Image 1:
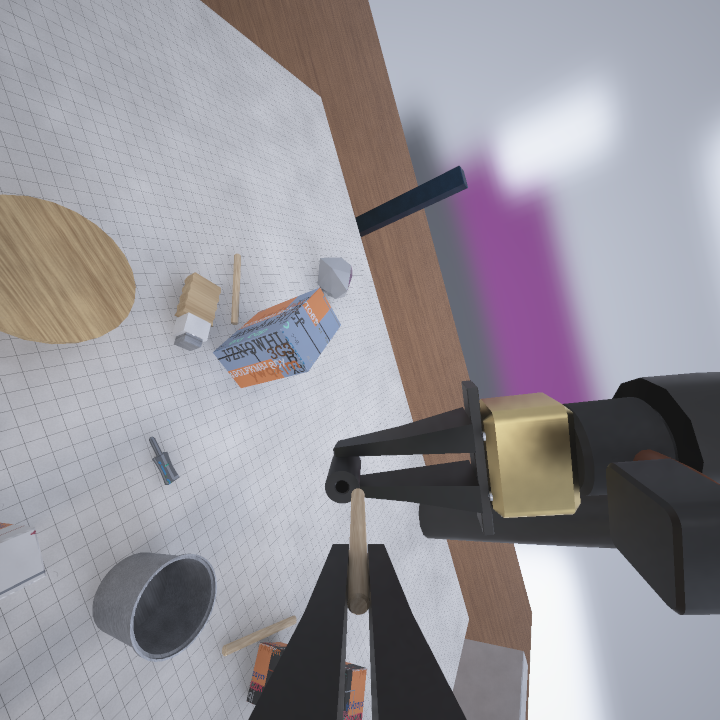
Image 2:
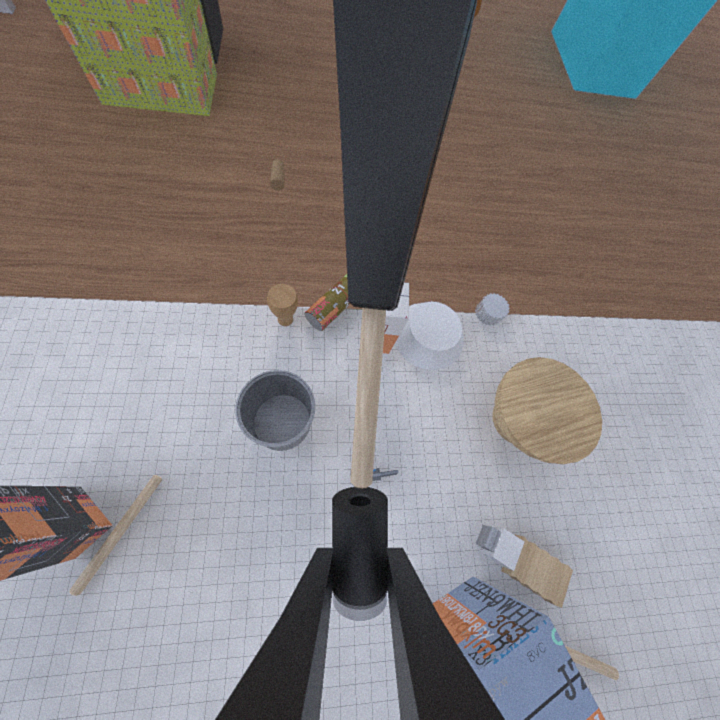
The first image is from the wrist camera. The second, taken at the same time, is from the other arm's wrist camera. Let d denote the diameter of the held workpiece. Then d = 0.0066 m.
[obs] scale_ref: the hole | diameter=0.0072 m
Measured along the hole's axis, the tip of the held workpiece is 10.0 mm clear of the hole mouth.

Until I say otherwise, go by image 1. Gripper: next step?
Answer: Swing the held workpiece's back end 5 deg away from the camera, pivoting on its tip. Shift the held workpiece 9 mm left and 3 mm away from the camera. Then push it straight in.
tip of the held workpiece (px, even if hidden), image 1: (357, 494)
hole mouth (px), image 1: (341, 487)
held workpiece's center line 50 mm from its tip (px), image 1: (358, 554)
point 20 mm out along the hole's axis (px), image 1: (338, 507)
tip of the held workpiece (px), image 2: (361, 483)
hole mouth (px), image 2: (359, 499)
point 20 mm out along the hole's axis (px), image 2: (359, 441)
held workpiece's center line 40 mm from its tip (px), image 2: (371, 353)
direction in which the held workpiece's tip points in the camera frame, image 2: [-0.07, 0.98, 0.16]
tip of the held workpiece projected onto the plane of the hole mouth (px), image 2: (361, 515)
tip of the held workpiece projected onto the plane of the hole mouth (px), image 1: (358, 484)

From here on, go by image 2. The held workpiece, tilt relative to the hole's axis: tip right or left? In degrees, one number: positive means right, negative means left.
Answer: -4
